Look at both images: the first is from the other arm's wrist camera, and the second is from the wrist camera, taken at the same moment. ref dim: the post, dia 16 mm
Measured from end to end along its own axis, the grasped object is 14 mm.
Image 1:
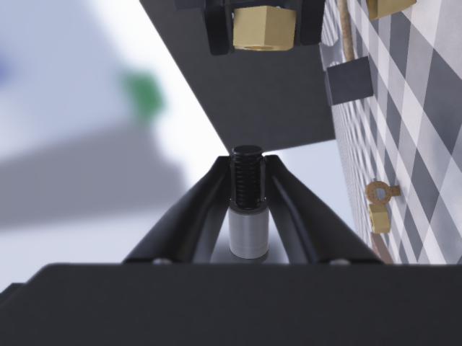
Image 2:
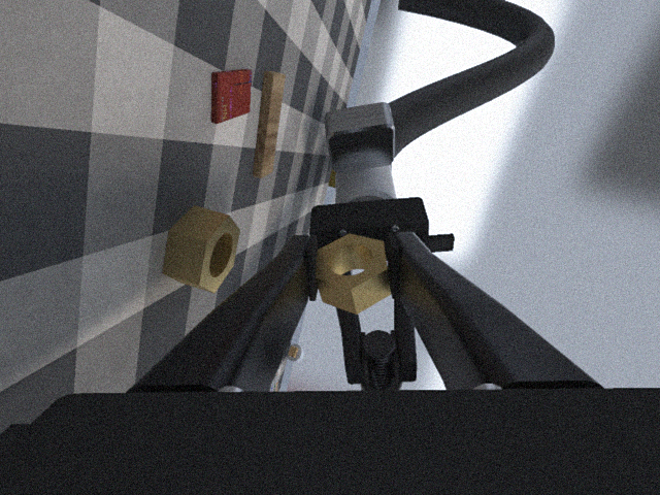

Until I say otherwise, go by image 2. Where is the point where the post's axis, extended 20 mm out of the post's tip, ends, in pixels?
(376, 316)
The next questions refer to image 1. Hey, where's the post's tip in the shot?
(247, 149)
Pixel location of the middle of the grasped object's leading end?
(261, 48)
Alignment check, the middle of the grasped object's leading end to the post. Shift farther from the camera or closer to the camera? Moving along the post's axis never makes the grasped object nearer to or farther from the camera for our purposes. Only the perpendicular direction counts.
closer
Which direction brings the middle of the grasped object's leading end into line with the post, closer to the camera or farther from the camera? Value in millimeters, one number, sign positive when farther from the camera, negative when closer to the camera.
-4.9
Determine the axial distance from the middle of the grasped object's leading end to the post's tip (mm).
46.7 mm
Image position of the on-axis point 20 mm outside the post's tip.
(246, 109)
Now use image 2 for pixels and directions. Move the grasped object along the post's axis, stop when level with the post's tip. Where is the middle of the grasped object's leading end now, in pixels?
(363, 352)
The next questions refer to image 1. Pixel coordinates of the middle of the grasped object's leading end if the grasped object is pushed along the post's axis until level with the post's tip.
(261, 146)
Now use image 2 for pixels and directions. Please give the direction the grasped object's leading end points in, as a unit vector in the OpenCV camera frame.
[0.19, 0.75, 0.63]
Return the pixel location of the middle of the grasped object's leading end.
(355, 284)
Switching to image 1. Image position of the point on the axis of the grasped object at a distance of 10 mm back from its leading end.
(263, 23)
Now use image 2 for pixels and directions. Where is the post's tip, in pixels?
(378, 342)
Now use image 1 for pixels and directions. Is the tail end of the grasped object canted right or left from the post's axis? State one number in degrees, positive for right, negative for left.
4
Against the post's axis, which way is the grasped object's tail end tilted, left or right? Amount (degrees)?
right, 4°
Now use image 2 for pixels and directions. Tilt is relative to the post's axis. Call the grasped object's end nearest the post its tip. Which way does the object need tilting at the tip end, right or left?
Left
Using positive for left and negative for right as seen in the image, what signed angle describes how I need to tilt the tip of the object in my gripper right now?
4°
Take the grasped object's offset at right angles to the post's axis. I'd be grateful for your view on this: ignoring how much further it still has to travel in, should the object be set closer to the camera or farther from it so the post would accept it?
farther
